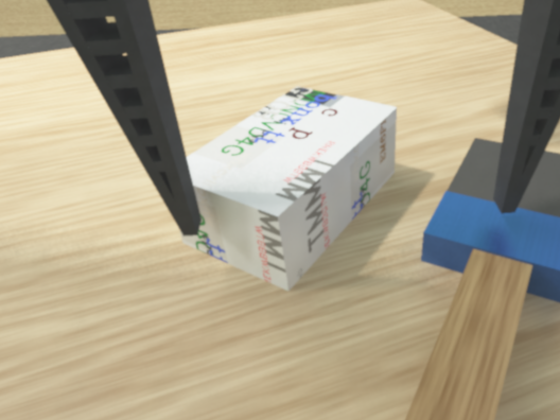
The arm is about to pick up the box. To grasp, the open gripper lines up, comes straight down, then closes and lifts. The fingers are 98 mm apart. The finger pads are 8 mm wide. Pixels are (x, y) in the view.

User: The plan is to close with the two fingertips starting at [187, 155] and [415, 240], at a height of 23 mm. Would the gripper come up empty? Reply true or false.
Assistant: false
